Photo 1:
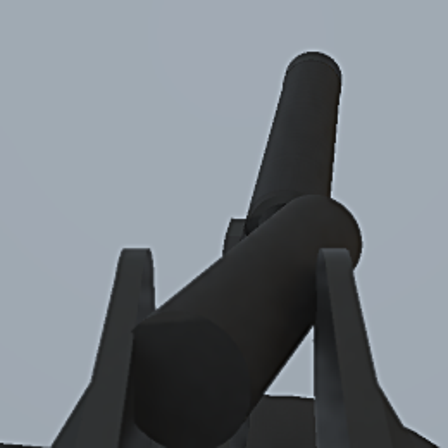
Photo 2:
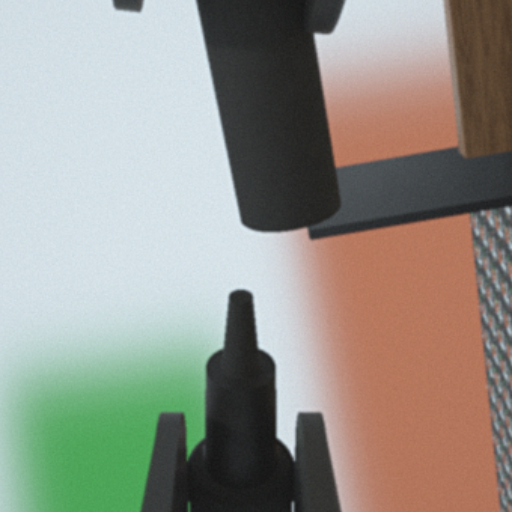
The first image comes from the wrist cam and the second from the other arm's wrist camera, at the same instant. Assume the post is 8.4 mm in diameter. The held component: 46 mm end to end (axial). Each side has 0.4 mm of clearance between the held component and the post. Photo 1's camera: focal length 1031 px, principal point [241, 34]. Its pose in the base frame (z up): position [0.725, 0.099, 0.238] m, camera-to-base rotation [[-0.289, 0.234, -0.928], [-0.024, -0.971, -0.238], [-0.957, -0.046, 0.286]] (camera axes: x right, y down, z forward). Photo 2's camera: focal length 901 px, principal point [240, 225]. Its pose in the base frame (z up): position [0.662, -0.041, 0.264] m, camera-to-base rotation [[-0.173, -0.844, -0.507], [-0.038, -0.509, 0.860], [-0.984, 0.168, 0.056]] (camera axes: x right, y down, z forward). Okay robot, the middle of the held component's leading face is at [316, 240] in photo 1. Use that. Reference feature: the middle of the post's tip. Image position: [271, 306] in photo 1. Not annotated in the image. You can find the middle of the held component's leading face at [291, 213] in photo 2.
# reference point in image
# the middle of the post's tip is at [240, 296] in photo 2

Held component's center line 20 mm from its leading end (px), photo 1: [272, 287]
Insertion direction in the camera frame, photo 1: [0.12, -0.24, 0.96]
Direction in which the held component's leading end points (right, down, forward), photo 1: [0.30, -0.05, 0.95]
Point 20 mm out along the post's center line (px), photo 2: [240, 114]
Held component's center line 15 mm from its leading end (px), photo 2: [266, 81]
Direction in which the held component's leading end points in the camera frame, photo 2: [0.19, 0.92, 0.34]
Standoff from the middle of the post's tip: 3.3 mm
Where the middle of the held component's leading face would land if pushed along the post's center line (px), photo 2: [290, 239]
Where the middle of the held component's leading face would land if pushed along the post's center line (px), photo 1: [318, 228]

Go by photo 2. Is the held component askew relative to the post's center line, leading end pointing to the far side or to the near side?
Near side

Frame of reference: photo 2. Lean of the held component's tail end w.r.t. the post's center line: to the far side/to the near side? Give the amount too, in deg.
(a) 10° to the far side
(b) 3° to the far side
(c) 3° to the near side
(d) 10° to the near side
a

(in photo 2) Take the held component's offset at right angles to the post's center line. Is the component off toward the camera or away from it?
away

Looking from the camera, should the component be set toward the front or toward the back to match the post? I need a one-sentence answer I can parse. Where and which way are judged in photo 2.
It should be set toward the front.

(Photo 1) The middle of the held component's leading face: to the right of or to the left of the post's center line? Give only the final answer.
Right

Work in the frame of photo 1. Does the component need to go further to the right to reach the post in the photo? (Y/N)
N
